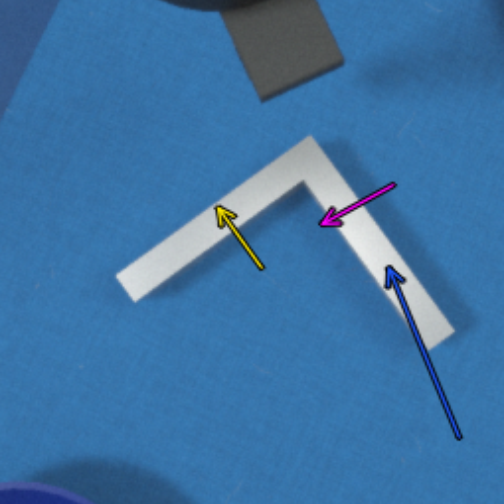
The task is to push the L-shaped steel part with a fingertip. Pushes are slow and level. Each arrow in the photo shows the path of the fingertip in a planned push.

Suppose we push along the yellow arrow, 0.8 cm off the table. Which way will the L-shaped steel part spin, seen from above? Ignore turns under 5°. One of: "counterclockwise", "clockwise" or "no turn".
clockwise

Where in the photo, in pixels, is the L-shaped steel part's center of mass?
(296, 236)

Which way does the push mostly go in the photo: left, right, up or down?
up

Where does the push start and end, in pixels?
From (261, 267) to (218, 208)
